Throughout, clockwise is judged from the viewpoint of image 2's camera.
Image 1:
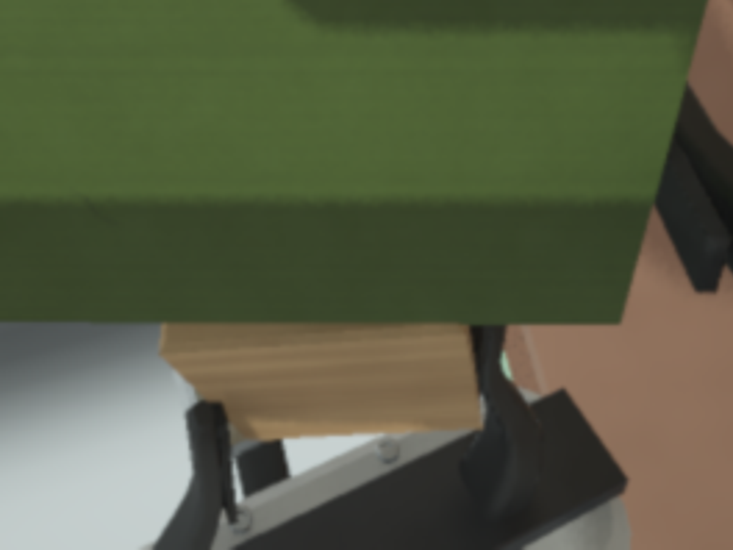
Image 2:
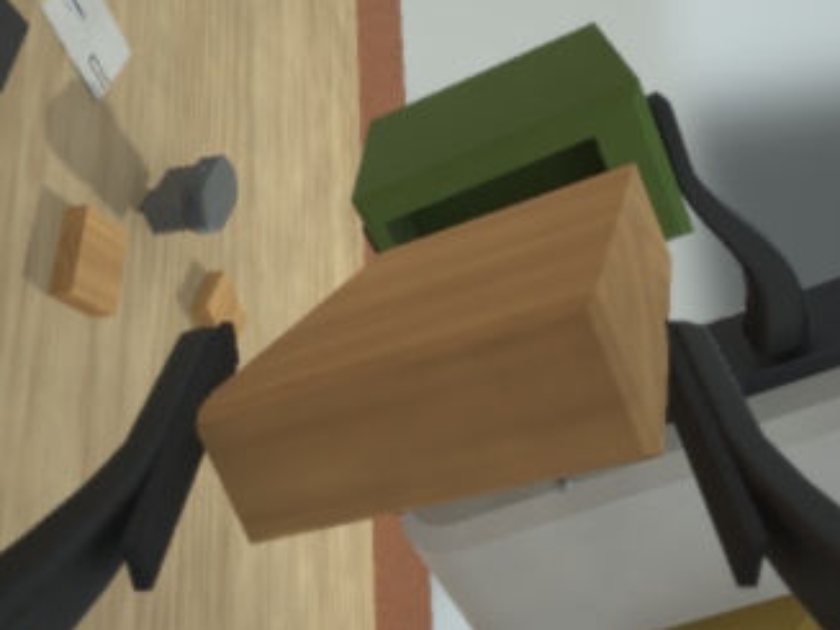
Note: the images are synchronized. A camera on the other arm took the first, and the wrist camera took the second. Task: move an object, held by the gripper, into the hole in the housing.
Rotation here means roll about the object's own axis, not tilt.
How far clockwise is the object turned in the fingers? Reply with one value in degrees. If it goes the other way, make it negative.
-23
